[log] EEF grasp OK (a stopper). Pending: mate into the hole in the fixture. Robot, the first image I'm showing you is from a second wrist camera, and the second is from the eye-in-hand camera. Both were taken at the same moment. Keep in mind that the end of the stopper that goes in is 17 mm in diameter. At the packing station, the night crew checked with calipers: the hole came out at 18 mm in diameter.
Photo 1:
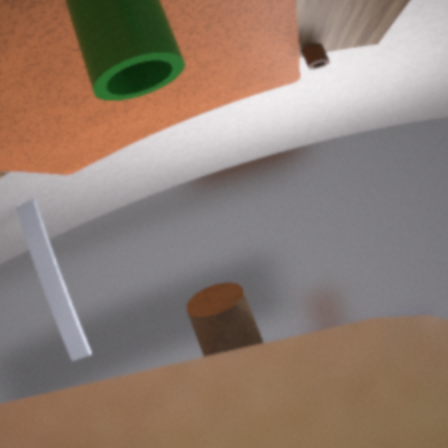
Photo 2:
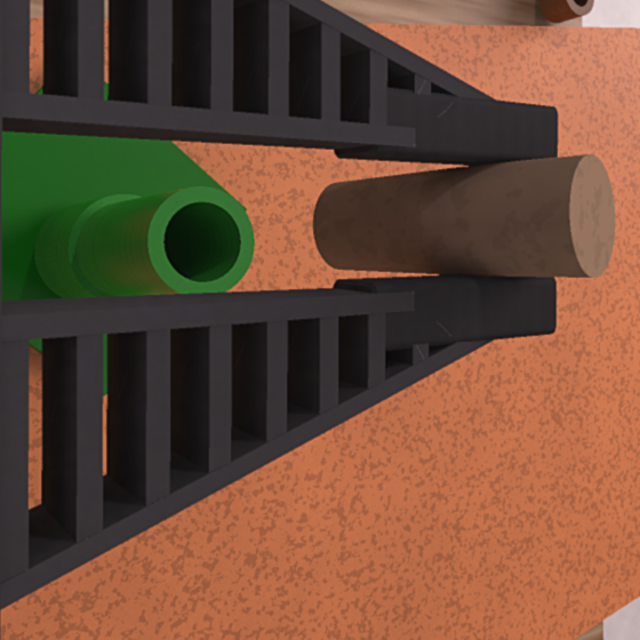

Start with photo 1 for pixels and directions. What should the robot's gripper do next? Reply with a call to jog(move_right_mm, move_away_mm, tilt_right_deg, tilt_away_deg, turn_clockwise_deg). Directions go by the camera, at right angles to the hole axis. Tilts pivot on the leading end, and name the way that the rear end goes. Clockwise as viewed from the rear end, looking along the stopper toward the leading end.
jog(0.3, 3.4, -2, -20, 0)
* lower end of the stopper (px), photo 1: [214, 298]
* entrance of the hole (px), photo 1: [139, 78]
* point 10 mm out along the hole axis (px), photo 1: [150, 109]
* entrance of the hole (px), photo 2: [203, 241]
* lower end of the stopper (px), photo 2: [340, 226]
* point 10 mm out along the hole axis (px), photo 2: [223, 240]
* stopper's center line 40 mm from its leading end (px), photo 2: [558, 217]
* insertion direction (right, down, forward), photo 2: [-0.67, 0.05, 0.74]
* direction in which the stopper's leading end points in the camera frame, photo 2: [-0.88, 0.03, 0.47]
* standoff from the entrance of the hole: 62 mm
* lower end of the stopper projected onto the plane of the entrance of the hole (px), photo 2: [188, 241]
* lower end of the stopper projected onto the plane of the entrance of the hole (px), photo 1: [136, 73]
